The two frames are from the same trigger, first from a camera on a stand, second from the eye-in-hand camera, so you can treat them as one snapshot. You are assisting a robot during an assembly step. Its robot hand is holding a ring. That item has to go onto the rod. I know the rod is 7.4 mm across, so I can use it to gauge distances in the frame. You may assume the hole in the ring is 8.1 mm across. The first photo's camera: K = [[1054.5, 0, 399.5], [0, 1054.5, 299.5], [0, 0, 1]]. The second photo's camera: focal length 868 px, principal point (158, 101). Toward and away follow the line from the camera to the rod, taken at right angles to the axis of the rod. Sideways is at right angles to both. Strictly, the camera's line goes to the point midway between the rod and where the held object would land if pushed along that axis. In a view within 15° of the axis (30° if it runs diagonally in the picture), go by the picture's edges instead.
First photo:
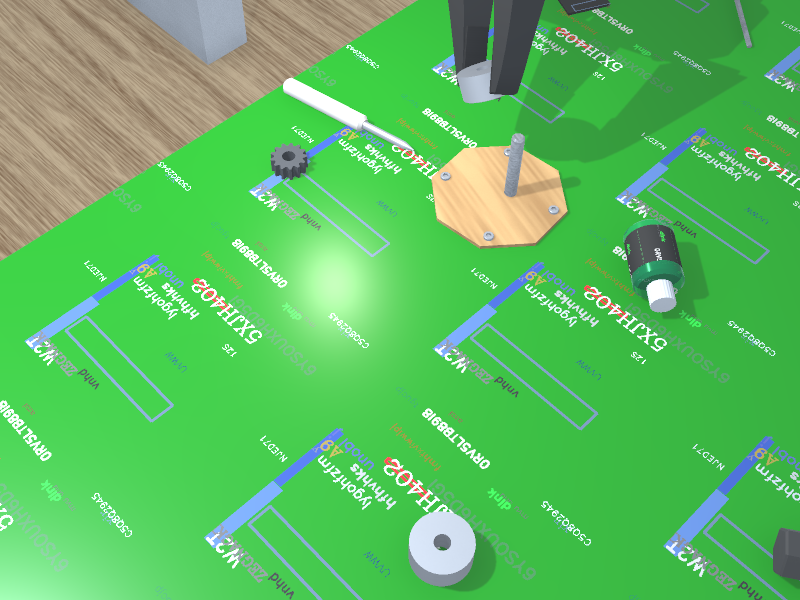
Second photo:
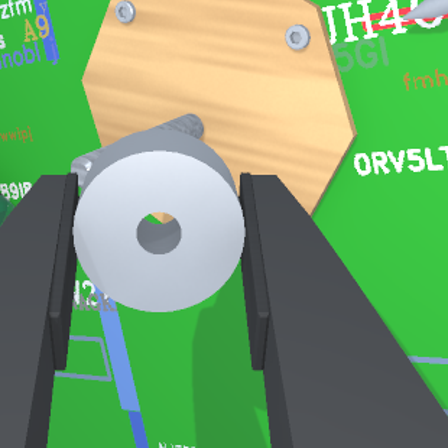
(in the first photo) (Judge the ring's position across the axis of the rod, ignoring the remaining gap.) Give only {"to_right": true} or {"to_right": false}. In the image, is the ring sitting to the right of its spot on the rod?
{"to_right": false}
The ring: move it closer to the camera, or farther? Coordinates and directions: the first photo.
Closer
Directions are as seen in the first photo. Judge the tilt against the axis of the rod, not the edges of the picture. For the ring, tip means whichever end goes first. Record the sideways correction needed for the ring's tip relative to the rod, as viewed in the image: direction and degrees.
Left, 21°
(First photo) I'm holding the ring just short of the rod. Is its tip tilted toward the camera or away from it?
Toward the camera.
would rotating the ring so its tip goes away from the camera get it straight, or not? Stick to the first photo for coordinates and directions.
yes
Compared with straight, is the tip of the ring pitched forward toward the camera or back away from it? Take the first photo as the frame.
The tip is pitched forward toward the camera.
